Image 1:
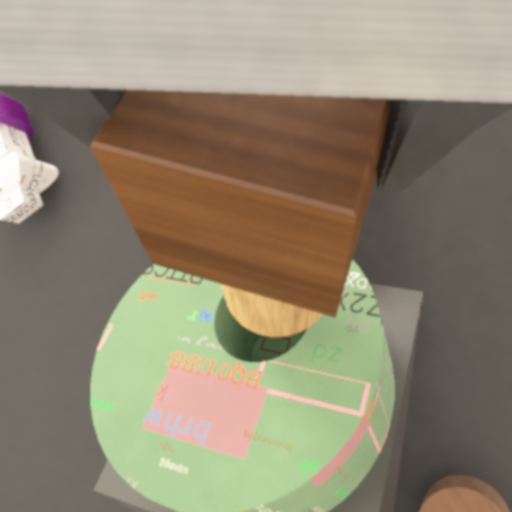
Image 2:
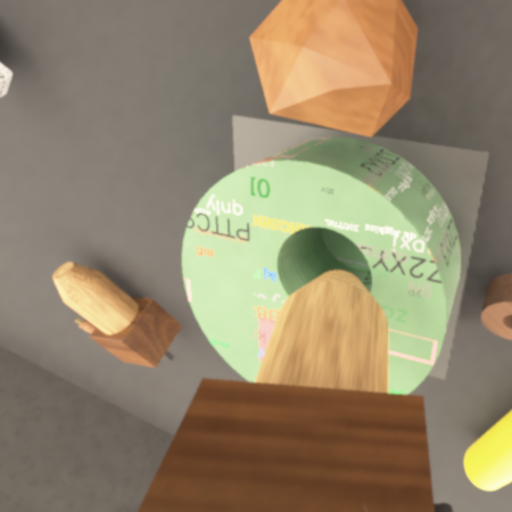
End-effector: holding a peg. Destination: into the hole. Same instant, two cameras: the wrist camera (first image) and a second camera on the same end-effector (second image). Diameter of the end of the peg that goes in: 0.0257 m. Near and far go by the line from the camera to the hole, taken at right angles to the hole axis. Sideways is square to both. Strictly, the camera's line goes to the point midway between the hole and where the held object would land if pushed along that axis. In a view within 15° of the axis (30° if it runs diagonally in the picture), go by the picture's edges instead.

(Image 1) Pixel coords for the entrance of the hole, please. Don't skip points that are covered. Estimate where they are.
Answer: (262, 313)
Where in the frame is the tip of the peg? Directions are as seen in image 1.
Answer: (279, 307)
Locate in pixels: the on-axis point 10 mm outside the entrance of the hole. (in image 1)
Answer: (251, 296)
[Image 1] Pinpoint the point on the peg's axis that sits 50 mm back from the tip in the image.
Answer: (272, 209)
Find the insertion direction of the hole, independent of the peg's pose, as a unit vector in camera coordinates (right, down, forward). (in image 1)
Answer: [0.22, 0.61, 0.77]
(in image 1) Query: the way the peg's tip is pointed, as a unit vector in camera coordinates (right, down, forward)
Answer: [-0.02, 0.51, 0.86]
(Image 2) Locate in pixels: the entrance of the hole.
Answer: (323, 274)
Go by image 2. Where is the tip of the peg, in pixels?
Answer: (338, 291)
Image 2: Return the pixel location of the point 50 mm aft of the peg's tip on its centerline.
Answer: (310, 462)
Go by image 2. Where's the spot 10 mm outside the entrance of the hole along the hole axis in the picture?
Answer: (308, 291)
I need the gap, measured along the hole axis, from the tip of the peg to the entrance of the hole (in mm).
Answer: 6 mm
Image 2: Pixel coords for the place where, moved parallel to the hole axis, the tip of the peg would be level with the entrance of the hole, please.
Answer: (347, 280)
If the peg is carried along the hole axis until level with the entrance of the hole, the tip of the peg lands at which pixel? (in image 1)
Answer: (285, 318)
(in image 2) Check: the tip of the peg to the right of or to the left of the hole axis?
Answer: Right
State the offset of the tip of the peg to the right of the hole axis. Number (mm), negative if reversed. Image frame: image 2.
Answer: 6
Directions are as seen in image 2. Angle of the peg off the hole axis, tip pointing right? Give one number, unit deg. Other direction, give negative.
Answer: -15
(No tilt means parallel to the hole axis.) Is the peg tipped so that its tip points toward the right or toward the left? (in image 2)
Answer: Its tip points toward the left.
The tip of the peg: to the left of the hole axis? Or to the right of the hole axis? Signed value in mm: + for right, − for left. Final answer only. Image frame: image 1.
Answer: 5
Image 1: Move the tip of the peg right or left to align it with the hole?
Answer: Left
